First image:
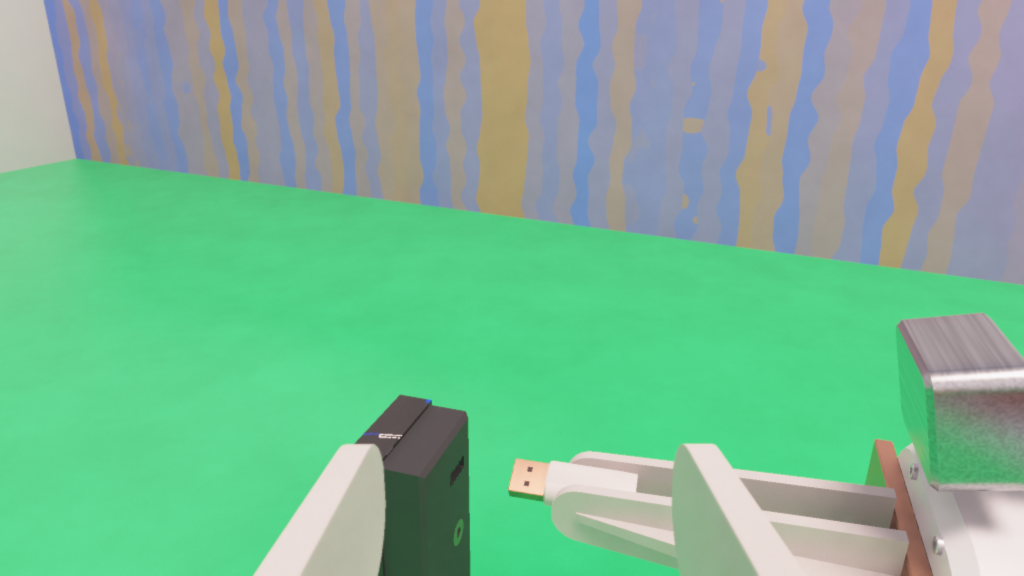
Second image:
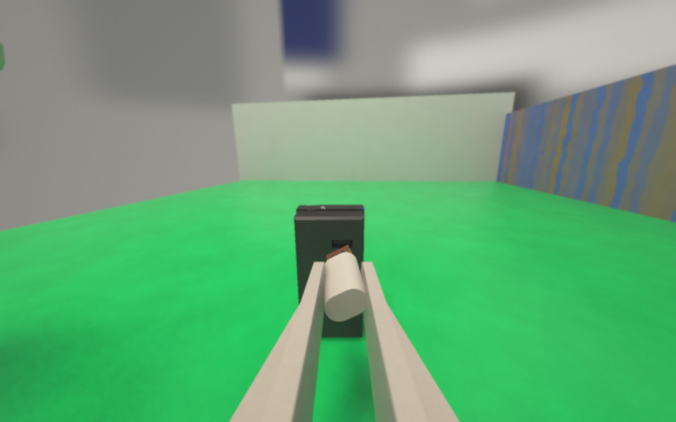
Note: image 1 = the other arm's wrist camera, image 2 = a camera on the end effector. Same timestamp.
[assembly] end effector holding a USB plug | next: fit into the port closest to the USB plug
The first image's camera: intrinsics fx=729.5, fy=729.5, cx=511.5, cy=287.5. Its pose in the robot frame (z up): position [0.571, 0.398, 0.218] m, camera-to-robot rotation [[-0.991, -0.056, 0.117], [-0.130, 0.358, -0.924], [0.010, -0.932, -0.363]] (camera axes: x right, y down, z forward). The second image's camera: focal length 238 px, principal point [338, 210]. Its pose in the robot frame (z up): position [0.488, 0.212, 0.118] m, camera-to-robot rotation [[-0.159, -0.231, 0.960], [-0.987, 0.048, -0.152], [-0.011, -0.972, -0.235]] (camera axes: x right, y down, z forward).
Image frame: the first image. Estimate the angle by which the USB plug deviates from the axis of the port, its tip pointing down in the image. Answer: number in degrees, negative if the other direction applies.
2
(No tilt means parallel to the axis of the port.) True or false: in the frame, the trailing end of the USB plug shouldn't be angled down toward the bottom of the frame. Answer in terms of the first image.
False
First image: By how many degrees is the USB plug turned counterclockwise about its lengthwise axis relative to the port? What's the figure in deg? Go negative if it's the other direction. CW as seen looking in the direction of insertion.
26
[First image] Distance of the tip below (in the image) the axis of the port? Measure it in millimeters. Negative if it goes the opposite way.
-1.5
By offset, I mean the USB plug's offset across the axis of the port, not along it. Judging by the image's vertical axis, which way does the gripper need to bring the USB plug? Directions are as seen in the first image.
Down
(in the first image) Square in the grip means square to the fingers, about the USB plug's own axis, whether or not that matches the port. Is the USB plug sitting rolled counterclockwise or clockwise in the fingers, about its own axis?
Counterclockwise
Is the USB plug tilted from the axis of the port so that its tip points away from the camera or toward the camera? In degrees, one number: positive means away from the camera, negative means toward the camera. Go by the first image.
-4
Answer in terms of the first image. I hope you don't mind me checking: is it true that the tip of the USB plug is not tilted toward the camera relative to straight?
No
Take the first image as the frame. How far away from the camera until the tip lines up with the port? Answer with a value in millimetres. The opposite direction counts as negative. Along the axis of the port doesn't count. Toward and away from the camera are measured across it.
3.0
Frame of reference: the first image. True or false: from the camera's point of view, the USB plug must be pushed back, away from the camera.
True
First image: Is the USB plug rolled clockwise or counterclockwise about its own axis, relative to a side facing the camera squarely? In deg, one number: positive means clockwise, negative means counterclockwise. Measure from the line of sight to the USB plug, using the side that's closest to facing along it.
28
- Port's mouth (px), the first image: [457, 470]
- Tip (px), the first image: [512, 477]
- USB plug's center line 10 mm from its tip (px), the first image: [541, 481]
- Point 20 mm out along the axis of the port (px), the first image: [512, 481]
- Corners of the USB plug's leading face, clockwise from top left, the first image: [515, 458], [516, 464], [508, 496], [507, 490]
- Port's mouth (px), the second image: [342, 244]
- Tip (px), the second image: [338, 253]
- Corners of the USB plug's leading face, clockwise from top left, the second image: [326, 255], [347, 244], [351, 252], [330, 262]
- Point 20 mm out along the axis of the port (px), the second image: [342, 258]
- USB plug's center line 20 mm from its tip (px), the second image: [341, 273]
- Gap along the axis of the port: 20.4 mm
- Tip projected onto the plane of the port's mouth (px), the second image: [339, 239]
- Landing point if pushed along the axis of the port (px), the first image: [455, 465]
